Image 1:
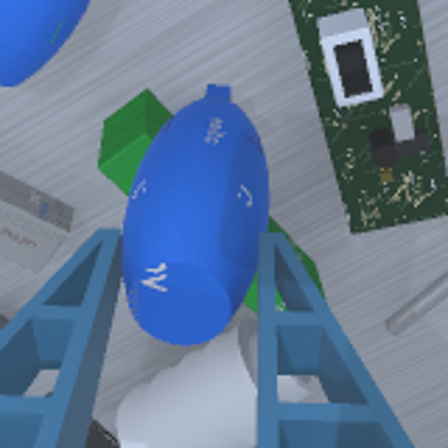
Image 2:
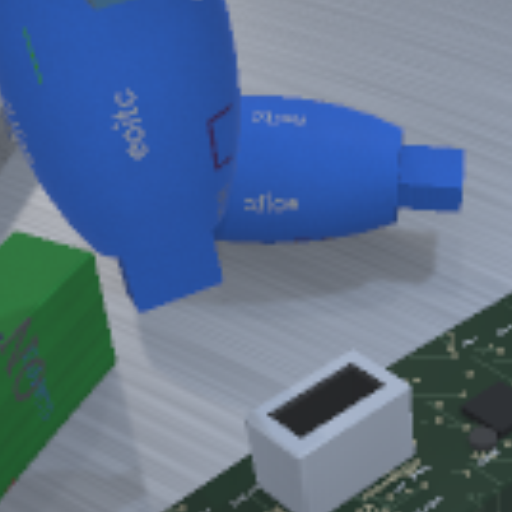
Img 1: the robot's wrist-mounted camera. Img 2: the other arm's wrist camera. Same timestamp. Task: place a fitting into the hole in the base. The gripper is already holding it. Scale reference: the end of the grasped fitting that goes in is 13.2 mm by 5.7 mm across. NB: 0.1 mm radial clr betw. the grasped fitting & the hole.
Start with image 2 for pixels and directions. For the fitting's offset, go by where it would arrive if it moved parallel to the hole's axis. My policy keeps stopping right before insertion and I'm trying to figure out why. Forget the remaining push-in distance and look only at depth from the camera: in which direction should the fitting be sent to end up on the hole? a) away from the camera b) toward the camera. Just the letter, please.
b

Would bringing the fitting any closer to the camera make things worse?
No

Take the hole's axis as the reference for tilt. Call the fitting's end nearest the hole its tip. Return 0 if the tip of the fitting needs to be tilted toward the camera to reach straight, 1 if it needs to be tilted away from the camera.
1

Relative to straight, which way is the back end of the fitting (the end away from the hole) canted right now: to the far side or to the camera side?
Far side

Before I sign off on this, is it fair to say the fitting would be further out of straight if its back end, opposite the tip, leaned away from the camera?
Yes

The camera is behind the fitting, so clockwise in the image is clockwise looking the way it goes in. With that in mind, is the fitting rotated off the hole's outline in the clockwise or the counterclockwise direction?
It's rotated off in the clockwise direction.

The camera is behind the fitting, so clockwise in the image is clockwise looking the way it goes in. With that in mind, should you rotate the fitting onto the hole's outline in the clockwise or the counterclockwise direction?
Rotate it in the counterclockwise direction.

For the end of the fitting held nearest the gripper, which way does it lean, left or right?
left

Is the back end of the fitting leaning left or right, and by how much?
Left, 2°

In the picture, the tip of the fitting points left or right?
right

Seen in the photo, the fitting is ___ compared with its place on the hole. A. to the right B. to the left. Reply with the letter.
B
